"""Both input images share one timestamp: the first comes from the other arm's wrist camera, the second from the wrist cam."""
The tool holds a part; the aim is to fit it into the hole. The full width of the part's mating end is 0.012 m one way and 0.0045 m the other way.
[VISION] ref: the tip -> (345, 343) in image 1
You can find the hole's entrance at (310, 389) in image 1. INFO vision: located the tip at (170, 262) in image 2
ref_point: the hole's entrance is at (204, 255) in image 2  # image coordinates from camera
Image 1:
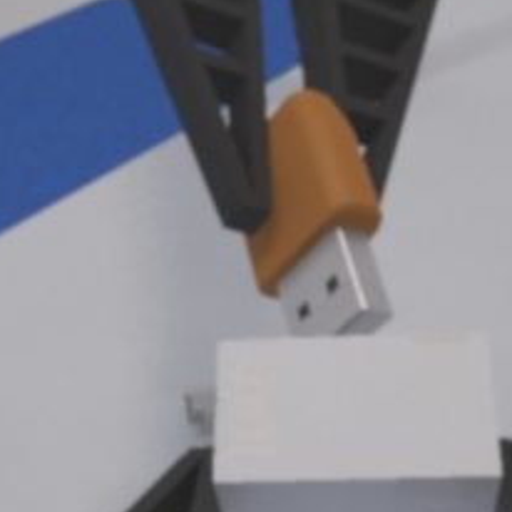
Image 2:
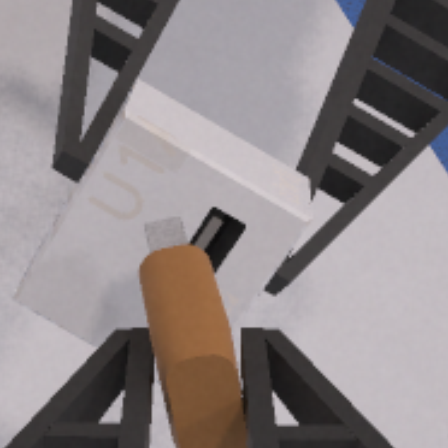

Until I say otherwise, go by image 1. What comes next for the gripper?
Tilt the part's rear end 13° right, pivoting on its tip. Turn it 41° clockwise, as seen from its rear end. Shift the part 4.0 mm left and 0.5 mm to the near side. Then push it straight in.

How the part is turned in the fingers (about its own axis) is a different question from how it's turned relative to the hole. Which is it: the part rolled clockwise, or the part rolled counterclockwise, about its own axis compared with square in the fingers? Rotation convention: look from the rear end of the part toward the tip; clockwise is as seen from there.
counterclockwise
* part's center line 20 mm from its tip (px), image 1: (303, 205)
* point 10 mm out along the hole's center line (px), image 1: (309, 311)
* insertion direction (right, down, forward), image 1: [-0.02, 0.86, -0.51]
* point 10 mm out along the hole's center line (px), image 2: (199, 287)
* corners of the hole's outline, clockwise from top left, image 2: (213, 205), (247, 225), (195, 303), (161, 283)
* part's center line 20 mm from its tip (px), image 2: (193, 354)
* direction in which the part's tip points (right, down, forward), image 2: [-0.03, -0.48, 0.88]
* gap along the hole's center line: 6.0 mm
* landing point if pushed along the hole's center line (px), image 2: (174, 243)
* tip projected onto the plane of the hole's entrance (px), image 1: (347, 390)
